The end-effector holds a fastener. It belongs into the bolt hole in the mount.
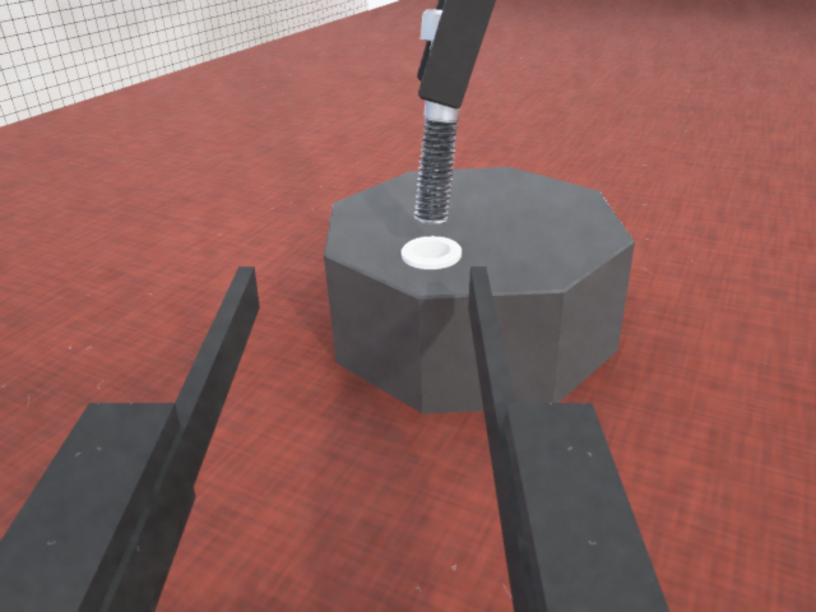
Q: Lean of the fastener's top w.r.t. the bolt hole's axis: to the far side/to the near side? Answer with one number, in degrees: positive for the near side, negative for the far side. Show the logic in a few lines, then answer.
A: Leading end at (430, 219)
20 mm back along its center line: (438, 148)
If it were straight, that would be at (429, 151)
The difference has a component of 4.6 px to the far side
At about 1.23 px/mm, that's 4.6 / 1.23 = 3.7 mm
Its top leans asin(3.7 / 20) = 11° that way, so its leading end points to the near side
Answer: -11

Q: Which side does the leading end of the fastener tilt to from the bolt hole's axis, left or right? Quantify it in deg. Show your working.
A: Leading end at (430, 219)
20 mm back along its center line: (438, 148)
If it were straight, that would be at (429, 151)
The difference has a component of 9.3 px right
At about 3.68 px/mm, that's 9.3 / 3.68 = 2.5 mm
Its top leans asin(2.5 / 20) = 7° that way, so its leading end points left
Answer: Left, 7 degrees

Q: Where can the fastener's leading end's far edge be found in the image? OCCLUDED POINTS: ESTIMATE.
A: (430, 215)

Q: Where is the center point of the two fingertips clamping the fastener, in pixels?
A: (436, 93)

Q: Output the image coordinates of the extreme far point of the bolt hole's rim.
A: (431, 240)

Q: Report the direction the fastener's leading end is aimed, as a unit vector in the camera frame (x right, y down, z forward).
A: [-0.09, 0.93, 0.36]

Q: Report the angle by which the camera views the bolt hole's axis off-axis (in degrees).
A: 63 degrees

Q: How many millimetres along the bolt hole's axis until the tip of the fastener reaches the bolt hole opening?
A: 8.7 mm

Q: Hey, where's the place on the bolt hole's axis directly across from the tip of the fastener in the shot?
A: (430, 221)

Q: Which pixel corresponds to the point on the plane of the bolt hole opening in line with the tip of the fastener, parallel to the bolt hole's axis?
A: (431, 247)
